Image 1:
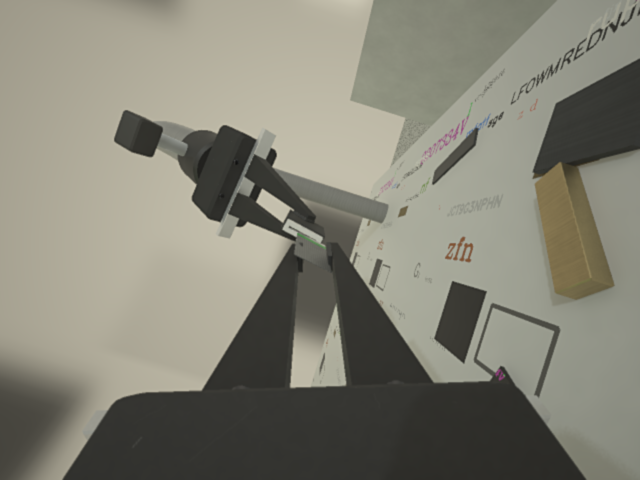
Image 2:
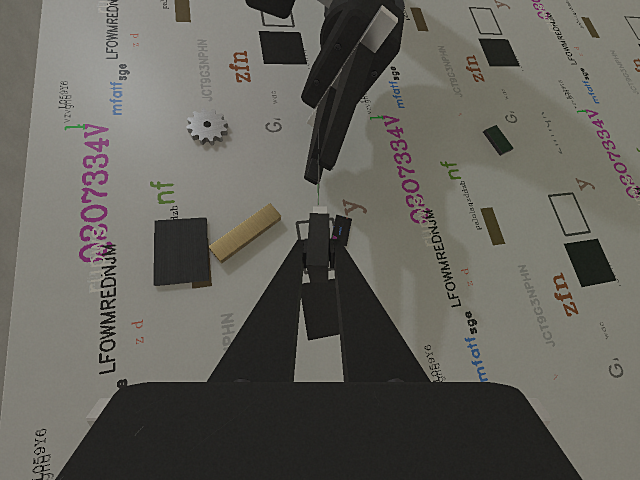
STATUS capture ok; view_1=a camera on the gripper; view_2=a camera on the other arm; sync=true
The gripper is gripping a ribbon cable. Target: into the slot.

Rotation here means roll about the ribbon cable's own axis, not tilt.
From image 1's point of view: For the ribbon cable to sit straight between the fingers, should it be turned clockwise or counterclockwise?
counterclockwise
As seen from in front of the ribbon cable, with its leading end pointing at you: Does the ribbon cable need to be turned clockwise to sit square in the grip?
yes
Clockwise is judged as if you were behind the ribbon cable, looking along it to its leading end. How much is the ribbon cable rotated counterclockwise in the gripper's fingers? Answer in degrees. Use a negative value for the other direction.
-30
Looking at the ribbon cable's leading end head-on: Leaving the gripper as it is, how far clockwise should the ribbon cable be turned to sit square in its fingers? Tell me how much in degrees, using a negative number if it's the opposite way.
30
